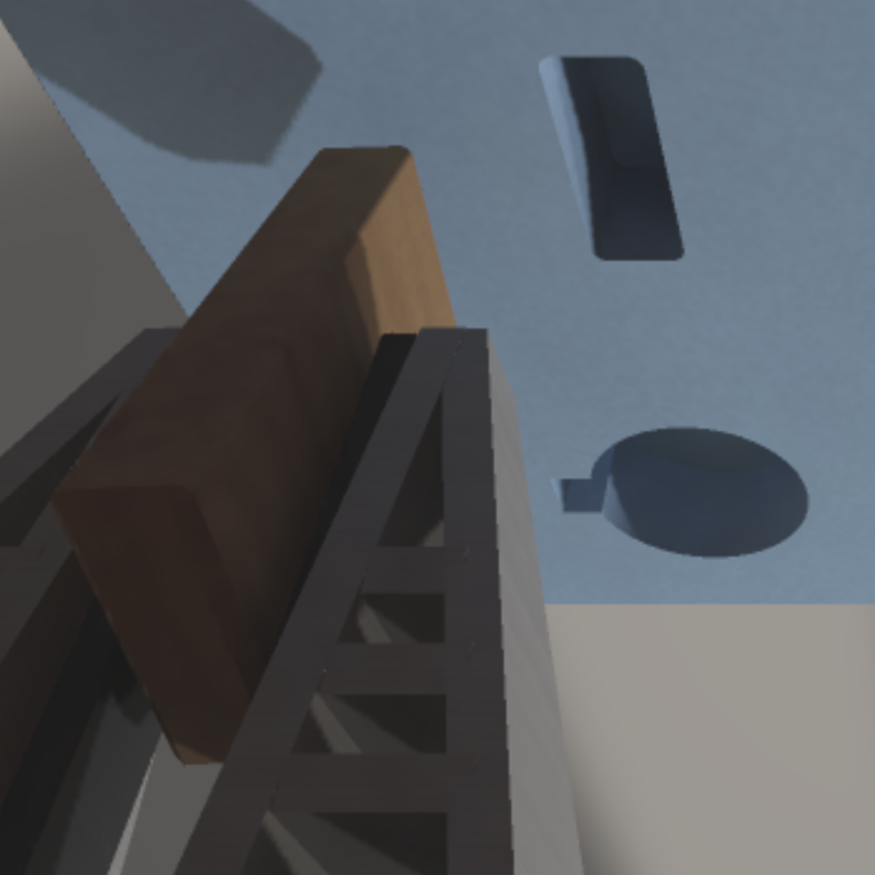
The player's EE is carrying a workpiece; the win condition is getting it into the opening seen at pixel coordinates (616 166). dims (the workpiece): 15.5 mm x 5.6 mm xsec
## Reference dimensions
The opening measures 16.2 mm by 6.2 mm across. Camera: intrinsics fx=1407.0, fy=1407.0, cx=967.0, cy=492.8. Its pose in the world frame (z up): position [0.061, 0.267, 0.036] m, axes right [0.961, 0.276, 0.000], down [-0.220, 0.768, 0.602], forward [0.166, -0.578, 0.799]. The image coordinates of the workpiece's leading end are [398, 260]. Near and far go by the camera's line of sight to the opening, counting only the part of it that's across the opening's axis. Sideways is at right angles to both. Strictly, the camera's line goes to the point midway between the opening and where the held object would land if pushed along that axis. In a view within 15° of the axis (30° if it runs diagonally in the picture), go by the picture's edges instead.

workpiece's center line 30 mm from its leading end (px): [225, 563]
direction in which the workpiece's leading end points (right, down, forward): [-0.07, -0.59, 0.80]
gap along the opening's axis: 5 mm
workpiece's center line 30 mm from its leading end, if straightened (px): [251, 683]
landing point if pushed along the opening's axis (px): [416, 208]
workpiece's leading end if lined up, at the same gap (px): [604, 218]

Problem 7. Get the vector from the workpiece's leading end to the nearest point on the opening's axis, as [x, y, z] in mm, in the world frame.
[13.1, 3.7, -3.5]

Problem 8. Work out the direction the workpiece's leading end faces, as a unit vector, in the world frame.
[0.20, -0.94, 0.29]

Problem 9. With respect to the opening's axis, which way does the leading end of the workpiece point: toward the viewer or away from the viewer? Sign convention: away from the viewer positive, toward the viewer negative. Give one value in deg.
17

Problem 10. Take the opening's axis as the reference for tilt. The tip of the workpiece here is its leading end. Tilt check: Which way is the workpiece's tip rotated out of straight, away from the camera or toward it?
The tip is rotated 17° away from the camera.

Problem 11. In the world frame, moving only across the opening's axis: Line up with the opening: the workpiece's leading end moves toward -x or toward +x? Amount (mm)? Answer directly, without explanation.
+x, 13 mm

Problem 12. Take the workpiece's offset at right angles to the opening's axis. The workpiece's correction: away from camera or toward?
Toward the camera.

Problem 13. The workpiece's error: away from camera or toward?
Away from the camera.

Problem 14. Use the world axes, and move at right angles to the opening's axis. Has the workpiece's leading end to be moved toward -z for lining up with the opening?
yes
